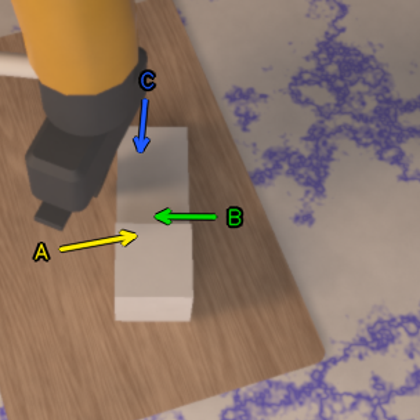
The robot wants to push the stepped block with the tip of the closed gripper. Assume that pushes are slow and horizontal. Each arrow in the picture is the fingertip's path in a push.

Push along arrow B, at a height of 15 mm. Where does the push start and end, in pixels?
From (214, 216) to (157, 216)

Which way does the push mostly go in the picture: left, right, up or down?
left

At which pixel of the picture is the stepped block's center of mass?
(152, 235)

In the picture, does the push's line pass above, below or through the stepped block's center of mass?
Above it

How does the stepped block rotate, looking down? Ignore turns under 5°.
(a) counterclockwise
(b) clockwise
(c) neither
a
